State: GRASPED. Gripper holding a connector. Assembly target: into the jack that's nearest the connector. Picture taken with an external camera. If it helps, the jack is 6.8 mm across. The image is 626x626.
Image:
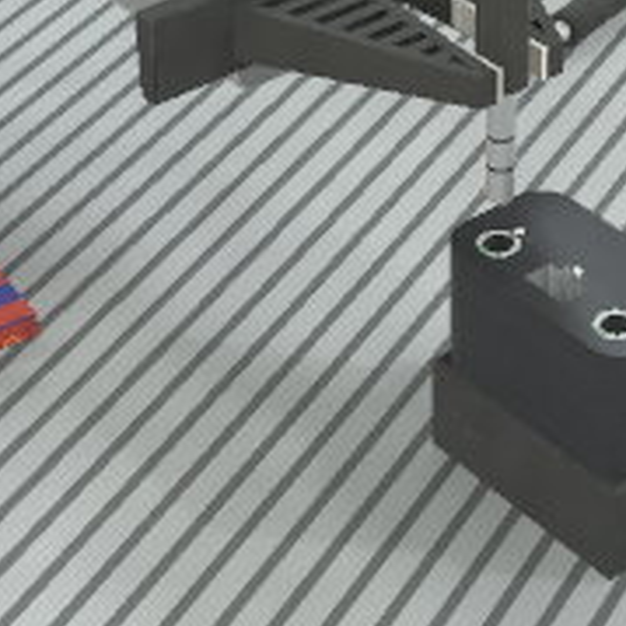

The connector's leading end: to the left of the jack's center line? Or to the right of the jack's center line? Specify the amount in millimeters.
Right, 0.2 mm

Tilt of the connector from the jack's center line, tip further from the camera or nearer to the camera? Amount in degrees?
0°

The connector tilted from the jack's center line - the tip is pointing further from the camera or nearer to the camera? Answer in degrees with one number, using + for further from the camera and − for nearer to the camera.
0

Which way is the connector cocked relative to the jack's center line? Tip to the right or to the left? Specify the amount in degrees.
0°

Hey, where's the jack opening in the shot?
(498, 243)

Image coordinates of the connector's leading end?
(499, 199)

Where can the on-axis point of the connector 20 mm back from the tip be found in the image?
(501, 121)

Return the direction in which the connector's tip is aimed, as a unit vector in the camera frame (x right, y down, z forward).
[-0.06, 0.81, 0.58]

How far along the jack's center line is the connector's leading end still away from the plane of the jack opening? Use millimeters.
11.9 mm

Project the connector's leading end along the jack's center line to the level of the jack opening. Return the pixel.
(499, 243)

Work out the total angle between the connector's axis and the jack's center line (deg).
0°
